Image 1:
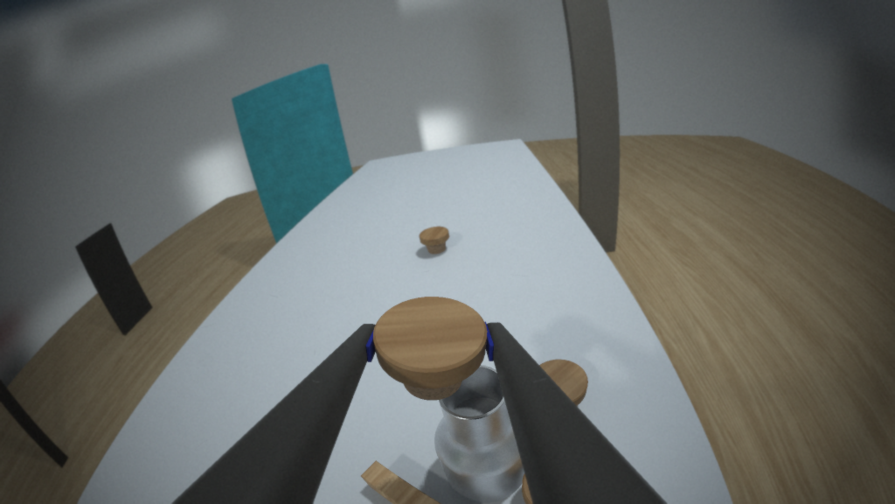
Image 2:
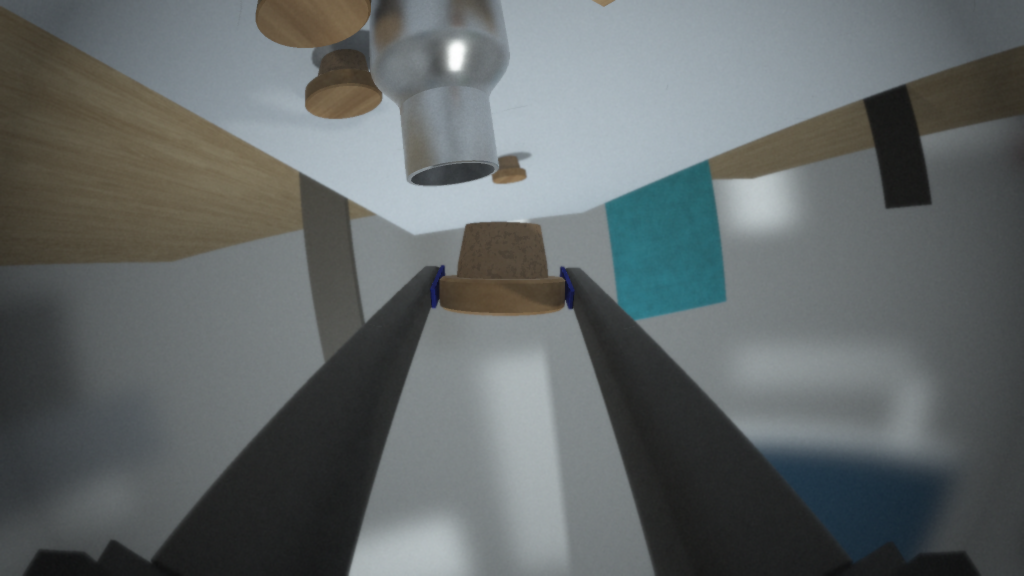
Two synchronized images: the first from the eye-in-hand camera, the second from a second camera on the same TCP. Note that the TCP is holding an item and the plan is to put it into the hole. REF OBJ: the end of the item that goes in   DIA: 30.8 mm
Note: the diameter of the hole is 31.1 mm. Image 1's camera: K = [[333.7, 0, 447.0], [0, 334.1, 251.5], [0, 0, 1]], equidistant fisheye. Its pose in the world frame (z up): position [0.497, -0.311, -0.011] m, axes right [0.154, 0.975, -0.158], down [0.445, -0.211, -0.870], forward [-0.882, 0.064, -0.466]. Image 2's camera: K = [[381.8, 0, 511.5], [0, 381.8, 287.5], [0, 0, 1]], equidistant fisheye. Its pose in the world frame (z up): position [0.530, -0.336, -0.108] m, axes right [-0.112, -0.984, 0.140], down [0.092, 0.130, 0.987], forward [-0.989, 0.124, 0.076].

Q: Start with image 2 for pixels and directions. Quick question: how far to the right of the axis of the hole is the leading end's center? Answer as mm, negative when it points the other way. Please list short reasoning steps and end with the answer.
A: Leading end at (503, 225), hole at (453, 175)
Gap along the axis ≈ 21.9 mm
Pushed straight in, it lands at (494, 163)
Its miss has a component of 42.4 px right
Scale that way ≈ 2.8 px/mm
Offset = 42.4 / 2.8 = 15.1 mm
=> 15.1
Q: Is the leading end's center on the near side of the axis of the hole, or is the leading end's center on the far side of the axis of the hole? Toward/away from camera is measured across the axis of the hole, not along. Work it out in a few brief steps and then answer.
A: Image 2: leading end at (503, 225), hole at (453, 175)
Image 1: leading end at (432, 376), hole at (472, 390)
Let g be the gap along the axis, d the offset away from image 2's camera, and s the offset to the right in image 2
s ≈ 15.2 mm
In image 2 it looks 19.2 mm out along the axis: 0.97 g + 0.24 d - 0.01 s = 19.2
In image 1 it looks 8.6 mm out along the axis: 0.62 g + 0.78 d + 0.09 s = 8.6
Solving: g = 22.0 mm, d = -8.2 mm
=> near side
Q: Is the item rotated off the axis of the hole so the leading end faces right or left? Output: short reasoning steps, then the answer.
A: Leading end at (503, 225)
20 mm back along its center line: (502, 283)
If it were straight, that would be at (511, 282)
The difference has a component of 8.7 px left
At about 2.91 px/mm, that's 8.7 / 2.91 = 3.0 mm
Its tail end leans asin(3.0 / 20) = 9° that way, so its leading end points right
=> right
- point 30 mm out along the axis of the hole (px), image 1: (465, 347)
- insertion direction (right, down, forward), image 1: [0.16, 0.87, 0.47]
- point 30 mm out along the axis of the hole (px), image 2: (463, 255)
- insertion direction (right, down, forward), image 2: [-0.14, -0.99, -0.08]
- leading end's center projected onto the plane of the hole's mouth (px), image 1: (441, 405)
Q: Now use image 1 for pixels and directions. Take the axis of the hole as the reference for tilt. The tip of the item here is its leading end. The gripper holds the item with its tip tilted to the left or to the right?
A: The tip is tilted to the left.
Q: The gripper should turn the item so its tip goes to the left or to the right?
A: So the tip goes to the right.
